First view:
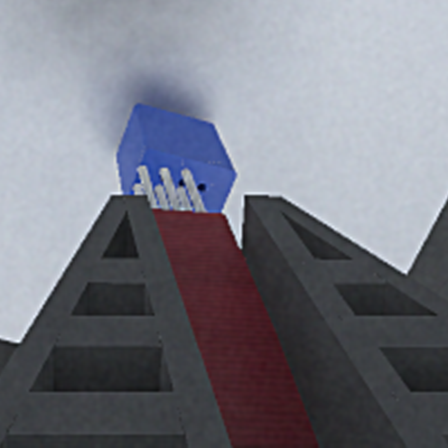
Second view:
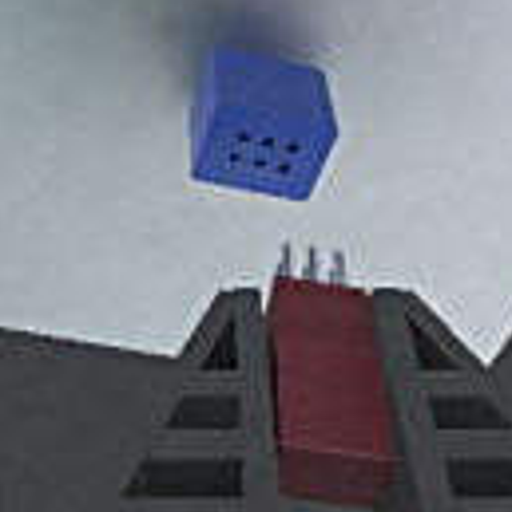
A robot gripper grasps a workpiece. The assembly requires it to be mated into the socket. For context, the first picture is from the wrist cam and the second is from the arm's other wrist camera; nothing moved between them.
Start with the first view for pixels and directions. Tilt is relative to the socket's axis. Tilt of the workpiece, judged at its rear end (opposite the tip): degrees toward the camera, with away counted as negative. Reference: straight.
-7°
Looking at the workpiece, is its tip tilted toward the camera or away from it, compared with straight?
toward
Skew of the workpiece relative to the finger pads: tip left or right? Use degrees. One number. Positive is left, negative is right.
+3
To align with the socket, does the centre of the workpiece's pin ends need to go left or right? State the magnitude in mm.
right, 2.4 mm
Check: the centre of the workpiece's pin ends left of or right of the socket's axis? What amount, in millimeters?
left, 2.4 mm
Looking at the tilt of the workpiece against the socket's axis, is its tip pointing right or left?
left
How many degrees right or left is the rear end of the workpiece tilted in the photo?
2° right.
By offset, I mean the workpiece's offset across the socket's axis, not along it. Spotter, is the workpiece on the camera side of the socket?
Yes
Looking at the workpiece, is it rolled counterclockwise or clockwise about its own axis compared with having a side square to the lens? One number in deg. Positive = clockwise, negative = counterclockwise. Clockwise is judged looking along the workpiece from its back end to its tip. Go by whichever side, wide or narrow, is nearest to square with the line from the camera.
+27
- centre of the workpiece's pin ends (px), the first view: (161, 179)
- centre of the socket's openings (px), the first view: (180, 191)
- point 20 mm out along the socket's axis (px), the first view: (211, 292)
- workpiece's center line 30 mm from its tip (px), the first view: (234, 403)
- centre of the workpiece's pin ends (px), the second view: (309, 260)
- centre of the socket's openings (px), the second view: (264, 154)
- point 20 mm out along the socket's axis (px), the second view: (278, 258)
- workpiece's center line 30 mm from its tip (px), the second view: (324, 432)
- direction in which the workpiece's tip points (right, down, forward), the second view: [0.06, -0.51, 0.86]
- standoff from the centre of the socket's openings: 9.8 mm
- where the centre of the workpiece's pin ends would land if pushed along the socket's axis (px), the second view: (300, 211)
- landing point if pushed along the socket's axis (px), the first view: (151, 140)
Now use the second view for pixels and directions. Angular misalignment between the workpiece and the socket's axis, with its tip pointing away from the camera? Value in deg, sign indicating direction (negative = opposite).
+7
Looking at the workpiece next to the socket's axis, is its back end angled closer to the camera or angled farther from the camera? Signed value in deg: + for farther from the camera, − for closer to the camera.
-7
